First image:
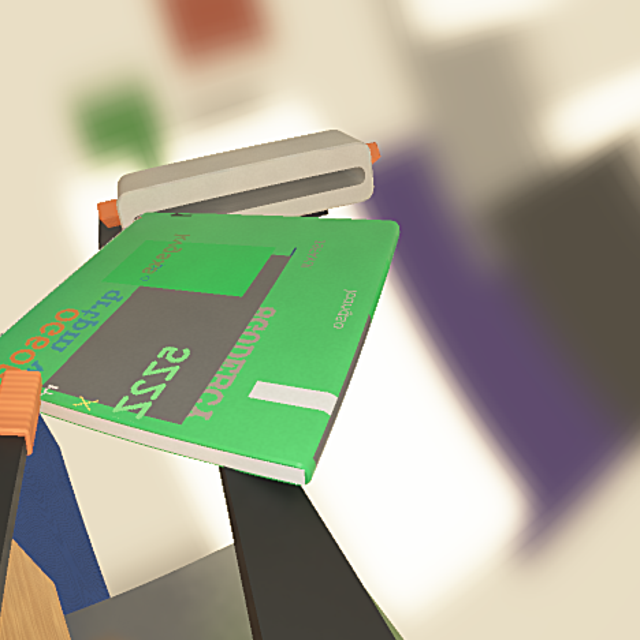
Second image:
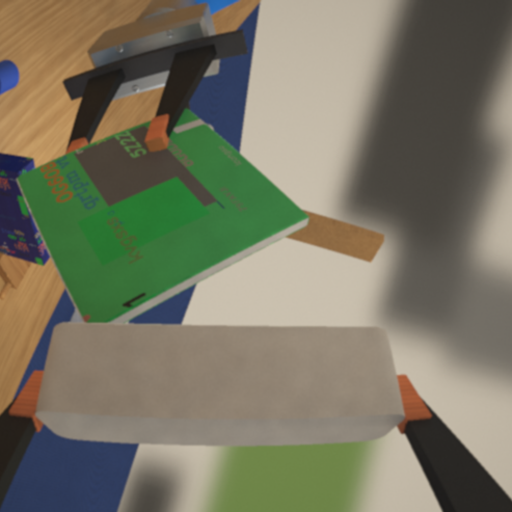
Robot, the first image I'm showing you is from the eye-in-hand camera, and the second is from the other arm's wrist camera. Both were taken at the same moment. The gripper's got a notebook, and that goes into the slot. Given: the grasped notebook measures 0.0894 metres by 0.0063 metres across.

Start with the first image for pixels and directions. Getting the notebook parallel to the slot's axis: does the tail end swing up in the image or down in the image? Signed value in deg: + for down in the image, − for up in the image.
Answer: -10

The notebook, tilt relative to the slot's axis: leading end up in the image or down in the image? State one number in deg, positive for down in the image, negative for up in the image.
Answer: -10

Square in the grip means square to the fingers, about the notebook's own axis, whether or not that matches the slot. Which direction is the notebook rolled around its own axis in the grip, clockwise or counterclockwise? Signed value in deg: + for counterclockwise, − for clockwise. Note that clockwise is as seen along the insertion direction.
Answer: 18

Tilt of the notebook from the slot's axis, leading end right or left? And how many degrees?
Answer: right, 33 degrees

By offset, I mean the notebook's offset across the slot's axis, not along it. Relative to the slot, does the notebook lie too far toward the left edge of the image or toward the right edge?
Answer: It lies too far toward the left edge.

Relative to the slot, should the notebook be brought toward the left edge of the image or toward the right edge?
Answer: It should be brought toward the right edge.
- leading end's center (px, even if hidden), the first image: [259, 223]
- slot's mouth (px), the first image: [253, 198]
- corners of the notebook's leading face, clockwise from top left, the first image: [145, 213], [394, 221], [395, 237], [148, 226]
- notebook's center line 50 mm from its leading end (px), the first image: [188, 312]
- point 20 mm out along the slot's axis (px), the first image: [266, 216]
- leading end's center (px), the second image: [210, 271]
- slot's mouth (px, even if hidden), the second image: [222, 344]
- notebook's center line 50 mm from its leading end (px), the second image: [143, 188]
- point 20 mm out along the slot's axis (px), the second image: [222, 289]
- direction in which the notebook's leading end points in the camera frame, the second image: [0.59, 0.71, -0.38]
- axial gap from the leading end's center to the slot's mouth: 29 mm
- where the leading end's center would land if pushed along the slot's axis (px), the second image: [207, 346]
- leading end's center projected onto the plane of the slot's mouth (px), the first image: [241, 197]
